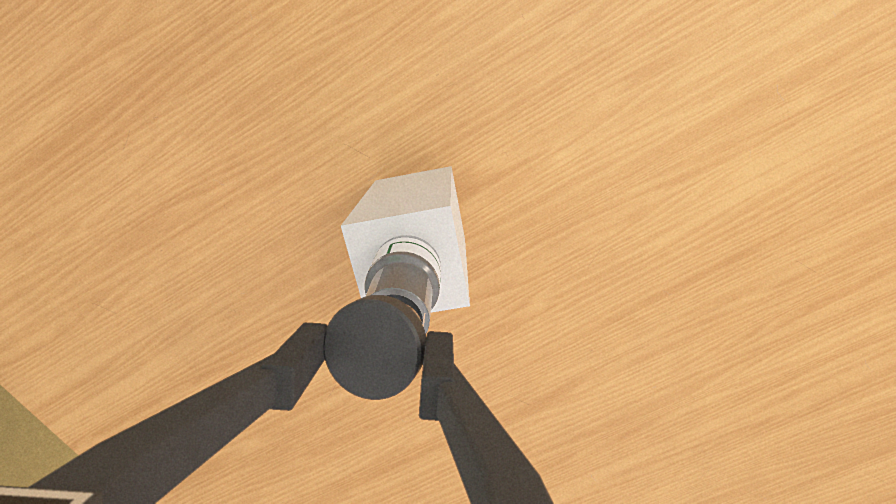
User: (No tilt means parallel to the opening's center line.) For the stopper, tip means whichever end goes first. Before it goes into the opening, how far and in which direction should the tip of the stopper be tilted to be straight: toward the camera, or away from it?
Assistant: 13° toward the camera

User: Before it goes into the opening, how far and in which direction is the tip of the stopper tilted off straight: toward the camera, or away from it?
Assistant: 13° away from the camera

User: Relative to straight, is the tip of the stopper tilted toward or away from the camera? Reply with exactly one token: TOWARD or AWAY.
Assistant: AWAY

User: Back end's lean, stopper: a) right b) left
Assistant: b

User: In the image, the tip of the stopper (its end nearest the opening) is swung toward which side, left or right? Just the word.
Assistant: right

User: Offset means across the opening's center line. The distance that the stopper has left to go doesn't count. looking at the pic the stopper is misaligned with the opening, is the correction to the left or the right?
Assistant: to the left

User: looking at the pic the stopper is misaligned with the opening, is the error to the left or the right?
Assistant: to the right

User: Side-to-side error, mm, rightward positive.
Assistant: 1.2 mm

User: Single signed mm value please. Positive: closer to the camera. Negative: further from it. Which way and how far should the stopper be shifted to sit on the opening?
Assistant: -8.8
